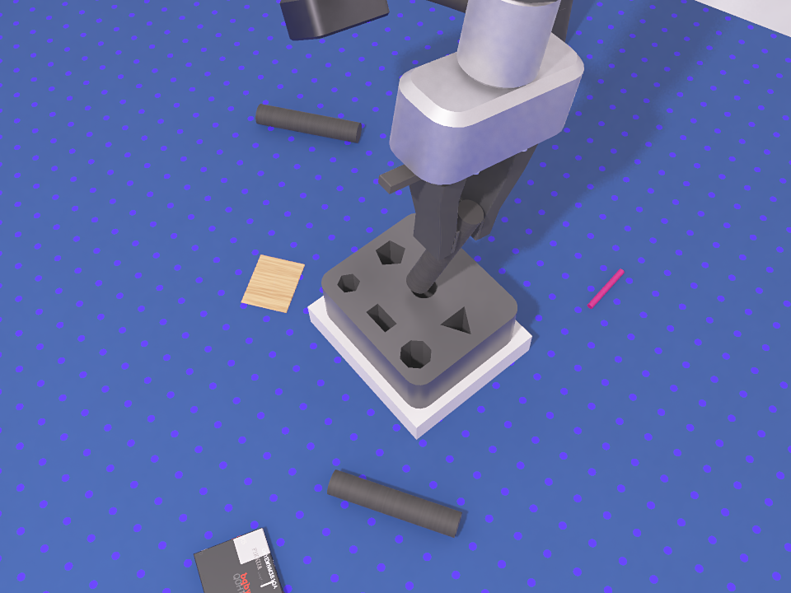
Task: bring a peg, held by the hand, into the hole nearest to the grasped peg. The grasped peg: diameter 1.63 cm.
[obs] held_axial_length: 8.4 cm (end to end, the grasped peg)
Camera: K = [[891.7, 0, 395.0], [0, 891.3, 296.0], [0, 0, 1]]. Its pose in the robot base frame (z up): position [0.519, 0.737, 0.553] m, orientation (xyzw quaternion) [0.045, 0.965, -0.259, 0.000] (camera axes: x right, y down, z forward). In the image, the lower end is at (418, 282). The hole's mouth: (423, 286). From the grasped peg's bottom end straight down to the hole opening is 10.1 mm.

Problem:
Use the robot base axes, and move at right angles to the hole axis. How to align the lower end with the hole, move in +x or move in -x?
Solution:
-x
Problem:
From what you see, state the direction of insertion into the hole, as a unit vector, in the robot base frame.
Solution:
[0.00, 0.00, -1.00]
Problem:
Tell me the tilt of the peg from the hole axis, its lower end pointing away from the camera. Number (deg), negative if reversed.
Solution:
+1
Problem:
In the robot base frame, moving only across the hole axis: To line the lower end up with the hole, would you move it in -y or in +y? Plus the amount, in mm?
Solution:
-y, 2.2 mm
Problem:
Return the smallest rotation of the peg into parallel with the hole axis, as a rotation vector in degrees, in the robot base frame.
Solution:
[3, 20, 0]
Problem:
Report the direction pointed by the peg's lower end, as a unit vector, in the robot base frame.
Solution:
[0.35, -0.05, -0.94]
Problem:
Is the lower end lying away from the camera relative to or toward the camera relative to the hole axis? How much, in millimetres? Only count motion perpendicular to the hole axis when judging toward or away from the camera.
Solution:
toward, 2.6 mm
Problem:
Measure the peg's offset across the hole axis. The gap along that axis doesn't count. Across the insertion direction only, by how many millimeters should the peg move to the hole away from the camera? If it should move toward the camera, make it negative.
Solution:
+2.6 mm
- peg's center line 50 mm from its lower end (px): (447, 242)
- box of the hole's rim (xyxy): [411, 275, 436, 297]
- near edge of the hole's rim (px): (423, 297)
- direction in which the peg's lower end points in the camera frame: [-0.33, 0.46, 0.83]
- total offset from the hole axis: 4.5 mm
